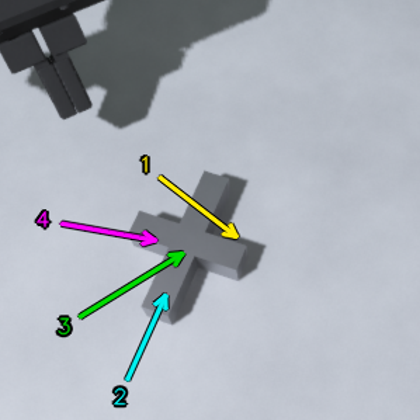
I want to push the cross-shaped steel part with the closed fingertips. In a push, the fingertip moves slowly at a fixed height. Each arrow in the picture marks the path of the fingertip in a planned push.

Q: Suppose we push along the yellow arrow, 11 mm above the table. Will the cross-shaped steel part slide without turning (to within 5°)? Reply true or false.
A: false

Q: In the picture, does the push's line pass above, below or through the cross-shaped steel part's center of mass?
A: Above it

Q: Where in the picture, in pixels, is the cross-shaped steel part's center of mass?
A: (188, 245)

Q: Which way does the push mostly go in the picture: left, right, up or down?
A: right

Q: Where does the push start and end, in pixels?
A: From (160, 177) to (236, 236)
